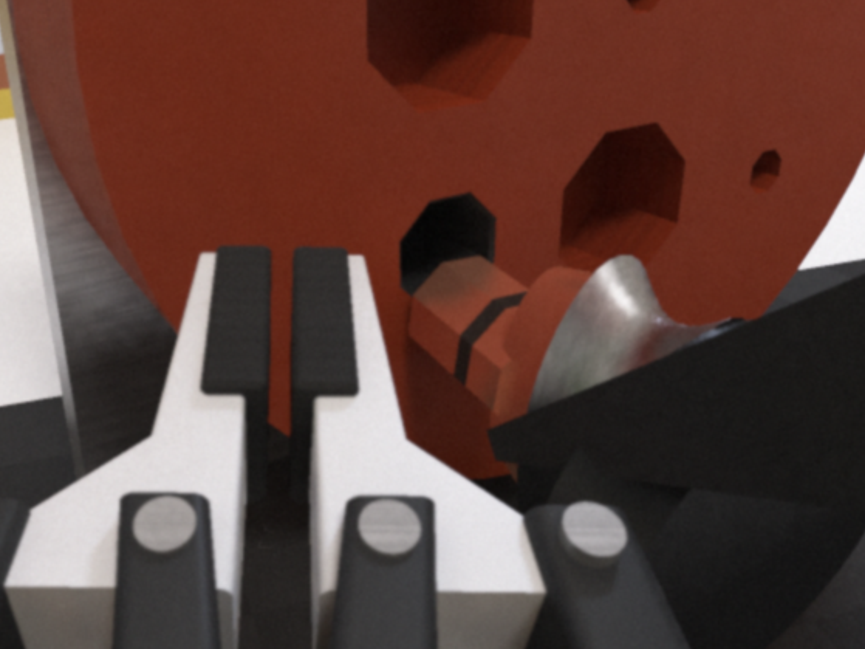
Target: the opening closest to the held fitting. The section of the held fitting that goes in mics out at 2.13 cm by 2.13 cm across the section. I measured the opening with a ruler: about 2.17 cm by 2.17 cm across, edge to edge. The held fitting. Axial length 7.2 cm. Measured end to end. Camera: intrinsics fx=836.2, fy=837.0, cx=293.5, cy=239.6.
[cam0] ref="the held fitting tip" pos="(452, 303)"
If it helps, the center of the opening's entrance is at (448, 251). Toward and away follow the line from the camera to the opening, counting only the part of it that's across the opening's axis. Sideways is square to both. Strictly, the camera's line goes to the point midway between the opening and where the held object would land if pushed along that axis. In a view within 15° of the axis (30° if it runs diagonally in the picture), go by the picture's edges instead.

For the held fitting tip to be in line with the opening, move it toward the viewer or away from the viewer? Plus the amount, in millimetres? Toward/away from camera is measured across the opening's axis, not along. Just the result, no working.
7 mm toward
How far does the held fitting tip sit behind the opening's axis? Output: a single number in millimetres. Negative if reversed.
+7
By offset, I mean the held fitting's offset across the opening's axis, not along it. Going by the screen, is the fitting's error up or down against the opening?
The error is down on the screen.
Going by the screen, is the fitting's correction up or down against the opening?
The correction is up on the screen.
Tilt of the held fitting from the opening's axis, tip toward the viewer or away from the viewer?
toward
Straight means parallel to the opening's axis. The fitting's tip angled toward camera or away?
toward
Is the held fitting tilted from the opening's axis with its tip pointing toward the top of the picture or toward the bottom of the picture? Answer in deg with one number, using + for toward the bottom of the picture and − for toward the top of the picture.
-6
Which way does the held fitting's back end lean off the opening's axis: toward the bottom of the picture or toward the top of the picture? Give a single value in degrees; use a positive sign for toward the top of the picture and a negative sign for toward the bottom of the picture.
-6
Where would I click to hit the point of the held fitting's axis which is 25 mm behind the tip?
(533, 368)
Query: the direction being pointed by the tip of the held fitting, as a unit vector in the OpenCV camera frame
[-0.44, -0.41, 0.80]
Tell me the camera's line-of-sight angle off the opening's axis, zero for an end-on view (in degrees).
42
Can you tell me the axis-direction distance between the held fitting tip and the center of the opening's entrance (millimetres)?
1
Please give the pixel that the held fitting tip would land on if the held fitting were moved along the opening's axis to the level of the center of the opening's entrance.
(448, 301)
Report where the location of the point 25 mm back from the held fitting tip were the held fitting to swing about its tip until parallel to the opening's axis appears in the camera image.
(536, 354)
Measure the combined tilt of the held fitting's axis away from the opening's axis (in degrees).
7
